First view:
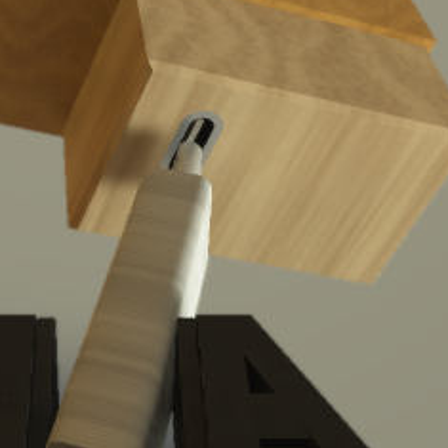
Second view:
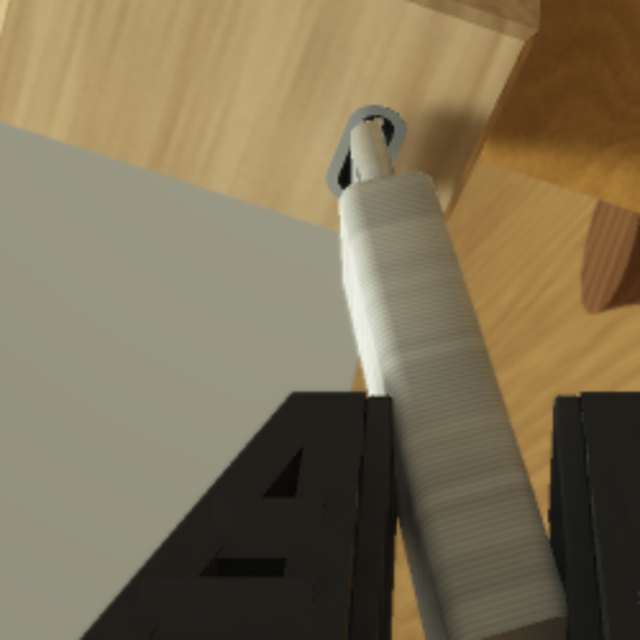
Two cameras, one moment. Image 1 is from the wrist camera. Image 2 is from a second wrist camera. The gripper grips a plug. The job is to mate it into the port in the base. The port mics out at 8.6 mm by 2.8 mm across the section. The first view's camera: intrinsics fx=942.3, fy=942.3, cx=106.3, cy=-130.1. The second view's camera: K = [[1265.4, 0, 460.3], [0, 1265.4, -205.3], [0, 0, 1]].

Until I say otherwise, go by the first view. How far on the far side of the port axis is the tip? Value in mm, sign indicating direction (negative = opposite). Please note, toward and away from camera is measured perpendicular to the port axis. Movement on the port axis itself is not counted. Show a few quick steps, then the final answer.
The first view: tip at (189, 171), port at (191, 146)
The second view: tip at (366, 156), port at (365, 155)
Let g be the gap along the axis, d the offset away from the first view's camera, and s the offset to the right in the first view
s ≈ -0.7 mm
In the first view it looks 2.5 mm out along the axis: 0.72 g + 0.7 d = 2.5
In the second view it looks 0.1 mm out along the axis: 0.67 g - 0.69 d + 0.28 s = 0.1
Solving: g = 2.0 mm, d = 1.5 mm
=> 1.5
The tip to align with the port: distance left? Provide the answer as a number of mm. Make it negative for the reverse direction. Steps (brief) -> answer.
Tip at (189, 171), port at (191, 146)
Gap along the axis ≈ 2.0 mm
Pushed straight in, it lands at (186, 158)
Its miss has a component of 6.6 px left
Scale that way ≈ 9.2 px/mm
Offset = 6.6 / 9.2 = 0.7 mm
=> -0.7
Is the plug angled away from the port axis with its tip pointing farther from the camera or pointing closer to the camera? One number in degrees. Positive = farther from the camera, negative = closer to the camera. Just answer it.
11
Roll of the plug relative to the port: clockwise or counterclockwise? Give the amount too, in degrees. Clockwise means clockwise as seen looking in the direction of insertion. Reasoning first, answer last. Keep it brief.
Across its tip, its midline runs from (178, 169) to (201, 174)
Matched to the port, that would run from (178, 166) to (200, 177)
So it's rolled about 20° counterclockwise
=> Counterclockwise, 20°
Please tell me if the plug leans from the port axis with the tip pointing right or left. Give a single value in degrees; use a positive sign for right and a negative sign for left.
18
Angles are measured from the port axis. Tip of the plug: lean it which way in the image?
Left
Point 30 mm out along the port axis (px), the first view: (249, 419)
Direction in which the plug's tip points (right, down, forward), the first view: [0.27, -0.35, 0.90]
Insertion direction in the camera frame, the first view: [-0.08, -0.48, 0.88]
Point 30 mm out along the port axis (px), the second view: (291, 502)
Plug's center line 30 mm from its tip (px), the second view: (471, 538)
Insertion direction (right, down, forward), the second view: [0.08, -0.43, 0.90]
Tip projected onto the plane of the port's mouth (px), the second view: (370, 139)
